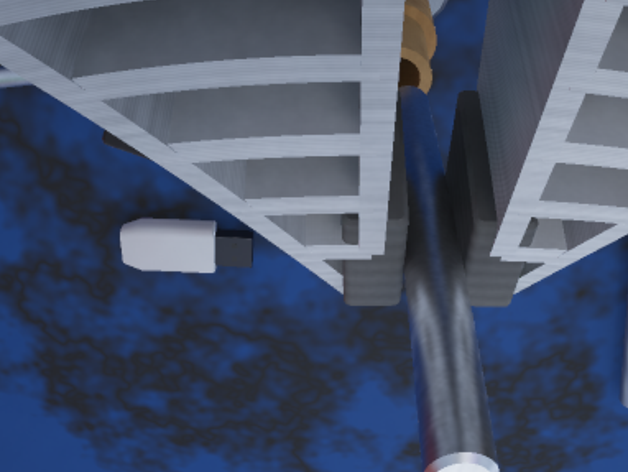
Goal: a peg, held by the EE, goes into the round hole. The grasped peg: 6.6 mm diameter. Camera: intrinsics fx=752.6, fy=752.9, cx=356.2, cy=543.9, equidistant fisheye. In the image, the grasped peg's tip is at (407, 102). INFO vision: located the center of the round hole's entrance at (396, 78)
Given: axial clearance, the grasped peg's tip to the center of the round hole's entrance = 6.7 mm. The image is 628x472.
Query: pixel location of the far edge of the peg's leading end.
(408, 117)
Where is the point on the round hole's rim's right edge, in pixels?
(420, 76)
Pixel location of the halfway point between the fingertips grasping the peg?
(423, 238)
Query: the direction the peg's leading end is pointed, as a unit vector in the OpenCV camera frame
[-0.01, -0.85, 0.53]
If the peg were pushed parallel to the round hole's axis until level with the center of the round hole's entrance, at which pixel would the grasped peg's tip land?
(405, 85)
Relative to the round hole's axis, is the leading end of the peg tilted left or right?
left
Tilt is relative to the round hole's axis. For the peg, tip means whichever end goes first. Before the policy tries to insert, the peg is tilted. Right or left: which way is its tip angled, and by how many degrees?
Left, 2 degrees
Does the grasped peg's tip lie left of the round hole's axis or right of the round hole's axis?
right
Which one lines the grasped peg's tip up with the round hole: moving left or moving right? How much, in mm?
1.4 mm left
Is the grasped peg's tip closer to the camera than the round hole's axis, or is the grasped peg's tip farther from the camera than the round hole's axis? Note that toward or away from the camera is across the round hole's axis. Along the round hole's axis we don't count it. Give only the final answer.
farther
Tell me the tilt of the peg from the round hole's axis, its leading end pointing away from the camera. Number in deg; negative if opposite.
1
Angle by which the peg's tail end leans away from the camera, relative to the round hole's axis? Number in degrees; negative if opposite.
-1
